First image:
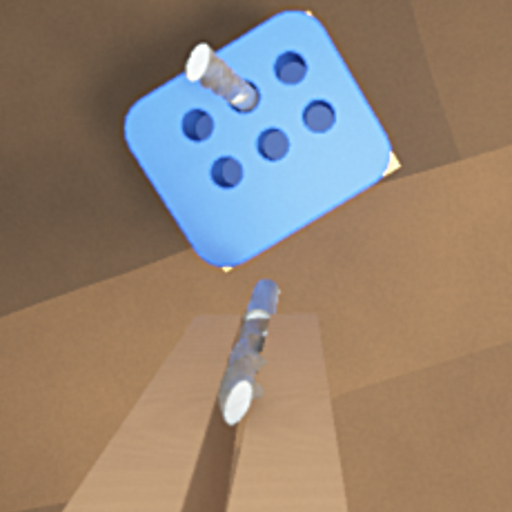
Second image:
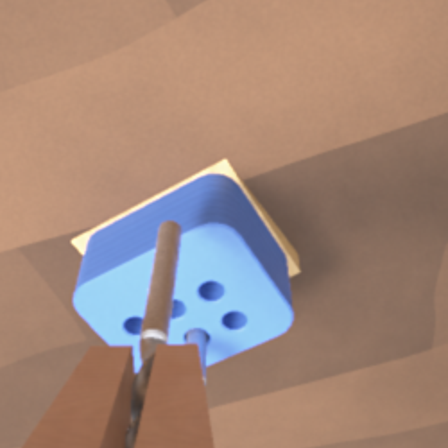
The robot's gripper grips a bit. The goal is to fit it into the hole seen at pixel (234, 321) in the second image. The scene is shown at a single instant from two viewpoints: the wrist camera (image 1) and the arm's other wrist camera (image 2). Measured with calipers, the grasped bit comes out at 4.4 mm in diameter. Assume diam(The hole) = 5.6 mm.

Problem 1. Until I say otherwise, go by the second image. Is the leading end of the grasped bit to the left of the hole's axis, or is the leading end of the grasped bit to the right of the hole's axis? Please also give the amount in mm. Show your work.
Leading end at (170, 229), hole at (234, 321)
Gap along the axis ≈ 6.5 mm
Pushed straight in, it lands at (172, 209)
Its miss has a component of 64.8 px to the left
Scale that way ≈ 4.88 px/mm
Offset = 64.8 / 4.88 = 13.3 mm
Answer: Left, 13.3 mm
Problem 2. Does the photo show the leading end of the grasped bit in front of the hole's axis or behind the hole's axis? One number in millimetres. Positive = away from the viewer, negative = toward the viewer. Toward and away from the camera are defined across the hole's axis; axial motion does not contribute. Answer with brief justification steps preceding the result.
Leading end at (170, 229), hole at (234, 321)
Gap along the axis ≈ 6.5 mm
Pushed straight in, it lands at (172, 209)
Its miss has a component of 109.5 px toward the viewer
Scale that way ≈ 3.88 px/mm
Offset = 109.5 / 3.88 = 28.2 mm
Answer: -28.2
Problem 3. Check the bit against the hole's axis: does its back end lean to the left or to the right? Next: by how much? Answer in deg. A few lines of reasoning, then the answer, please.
Leading end at (170, 229)
30 mm back along its center line: (154, 338)
If it were straight, that would be at (160, 338)
The difference has a component of 6.7 px to the left
At about 6.45 px/mm, that's 6.7 / 6.45 = 1.0 mm
Its back end leans asin(1.0 / 30) = 2° that way, so its leading end points to the right
Answer: Left, 2°
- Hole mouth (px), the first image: (196, 125)
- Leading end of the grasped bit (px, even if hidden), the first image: (266, 291)
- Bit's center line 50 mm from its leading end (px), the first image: (249, 357)
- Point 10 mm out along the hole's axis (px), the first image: (187, 122)
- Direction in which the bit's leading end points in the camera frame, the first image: [-0.07, -0.15, 0.99]
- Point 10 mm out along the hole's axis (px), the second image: (235, 353)
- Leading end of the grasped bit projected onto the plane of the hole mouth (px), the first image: (269, 285)
